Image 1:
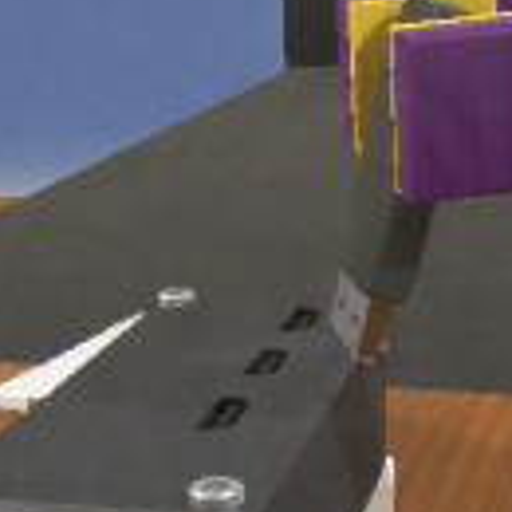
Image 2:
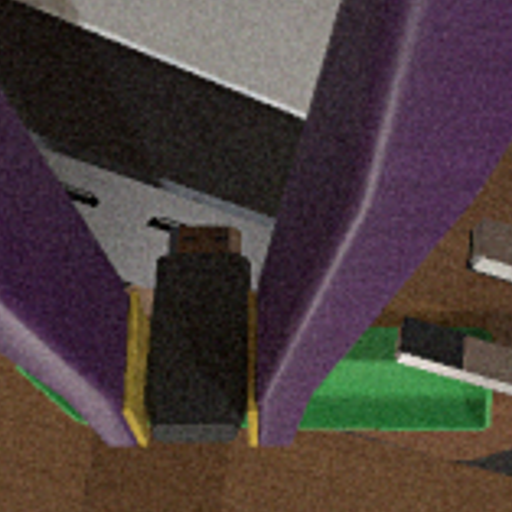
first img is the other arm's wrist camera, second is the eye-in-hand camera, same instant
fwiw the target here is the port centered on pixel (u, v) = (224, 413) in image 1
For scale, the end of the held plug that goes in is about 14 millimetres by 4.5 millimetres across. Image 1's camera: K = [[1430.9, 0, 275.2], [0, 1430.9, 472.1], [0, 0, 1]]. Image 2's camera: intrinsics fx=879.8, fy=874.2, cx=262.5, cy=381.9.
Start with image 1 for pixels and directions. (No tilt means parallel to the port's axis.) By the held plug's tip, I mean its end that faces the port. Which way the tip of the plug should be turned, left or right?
It should be turned to the right.
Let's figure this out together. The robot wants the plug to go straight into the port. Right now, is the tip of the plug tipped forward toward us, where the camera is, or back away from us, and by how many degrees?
Back away from us, 2 degrees.
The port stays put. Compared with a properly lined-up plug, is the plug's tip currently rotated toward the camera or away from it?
The tip is rotated 2° away from the camera.
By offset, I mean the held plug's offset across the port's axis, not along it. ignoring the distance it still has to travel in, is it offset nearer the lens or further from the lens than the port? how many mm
nearer the lens, 4 mm
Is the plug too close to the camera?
Yes.
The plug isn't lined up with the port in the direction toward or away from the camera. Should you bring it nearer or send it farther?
Farther
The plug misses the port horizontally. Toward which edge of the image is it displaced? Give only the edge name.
right
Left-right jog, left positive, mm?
19 mm
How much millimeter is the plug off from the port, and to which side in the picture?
19 mm to the right
